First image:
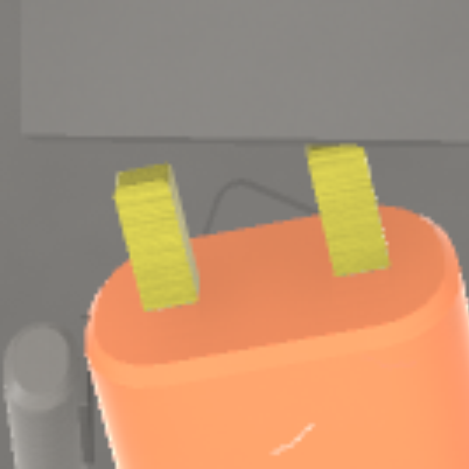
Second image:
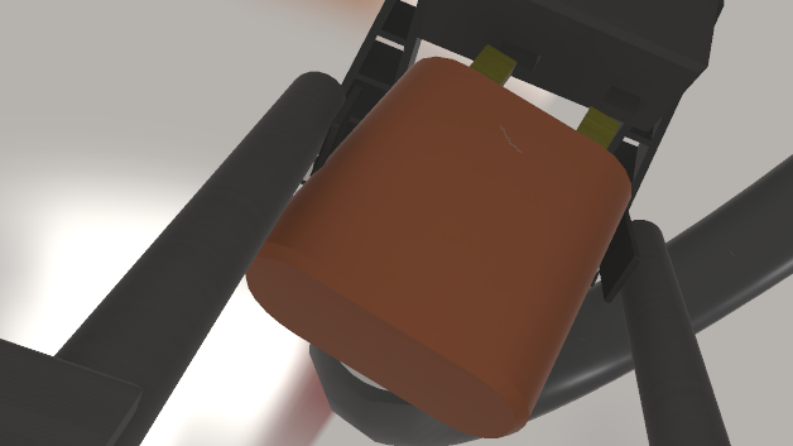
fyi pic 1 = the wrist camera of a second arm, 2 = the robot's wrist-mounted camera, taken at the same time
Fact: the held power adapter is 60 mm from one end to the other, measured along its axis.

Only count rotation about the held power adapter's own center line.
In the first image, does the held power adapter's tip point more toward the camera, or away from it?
toward
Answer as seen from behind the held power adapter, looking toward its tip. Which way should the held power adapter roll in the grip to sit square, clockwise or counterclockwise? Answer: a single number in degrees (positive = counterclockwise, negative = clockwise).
-6
